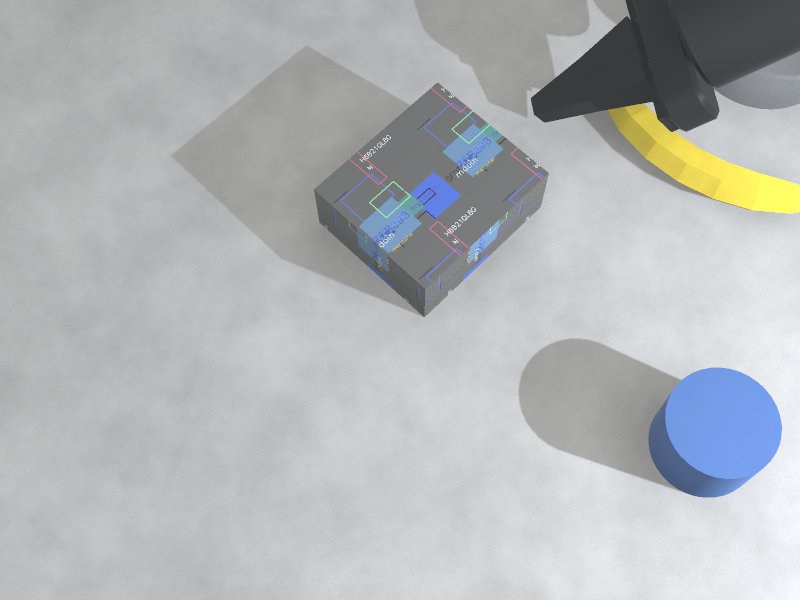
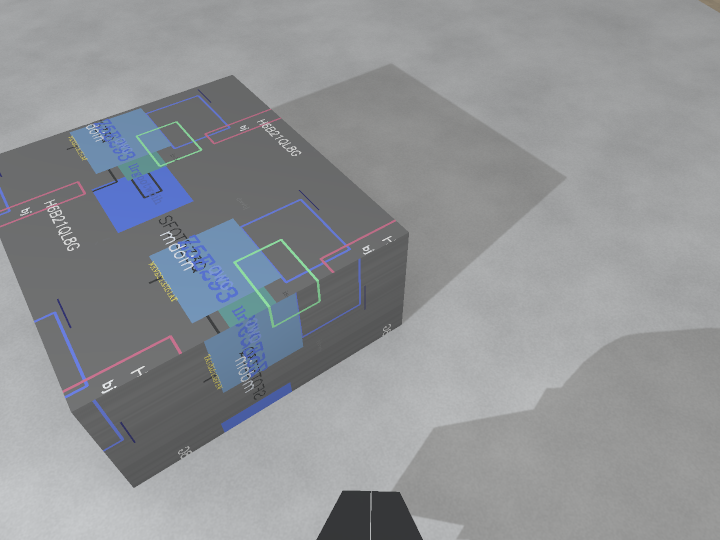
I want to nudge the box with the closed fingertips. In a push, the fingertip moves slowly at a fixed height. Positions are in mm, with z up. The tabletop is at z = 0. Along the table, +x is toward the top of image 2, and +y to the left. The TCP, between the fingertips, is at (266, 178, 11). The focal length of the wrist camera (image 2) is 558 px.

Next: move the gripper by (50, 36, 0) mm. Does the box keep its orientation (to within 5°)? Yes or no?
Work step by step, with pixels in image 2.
The push goes from (370, 511) to (252, 346).
In image 2, it goes mostly up.
The center of mass is at (191, 246). Projected to the push's height, it's at (198, 268).
The push's line passes through the center of mass.
Pushing up, through the center of mass, slides it with almost no turn.
Answer: Yes

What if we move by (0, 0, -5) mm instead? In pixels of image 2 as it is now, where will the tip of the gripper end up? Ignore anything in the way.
(370, 517)

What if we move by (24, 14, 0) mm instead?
(317, 422)

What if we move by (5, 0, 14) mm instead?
(370, 467)
